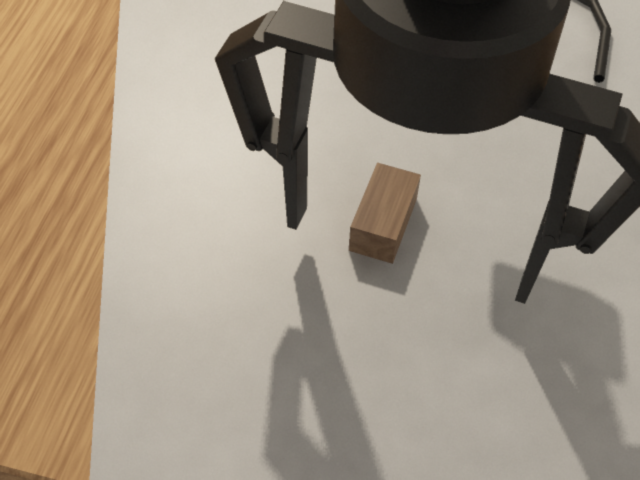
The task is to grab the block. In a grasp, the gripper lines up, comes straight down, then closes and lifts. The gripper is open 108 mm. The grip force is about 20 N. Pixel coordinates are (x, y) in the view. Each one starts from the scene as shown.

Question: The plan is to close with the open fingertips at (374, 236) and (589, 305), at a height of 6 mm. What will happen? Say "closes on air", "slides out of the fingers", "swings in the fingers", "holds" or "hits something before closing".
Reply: hits something before closing

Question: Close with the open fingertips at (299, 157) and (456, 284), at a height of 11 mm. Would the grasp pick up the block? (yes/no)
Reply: yes

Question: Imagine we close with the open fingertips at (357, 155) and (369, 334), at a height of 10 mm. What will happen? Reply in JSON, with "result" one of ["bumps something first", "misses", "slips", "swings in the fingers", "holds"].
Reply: {"result": "slips"}
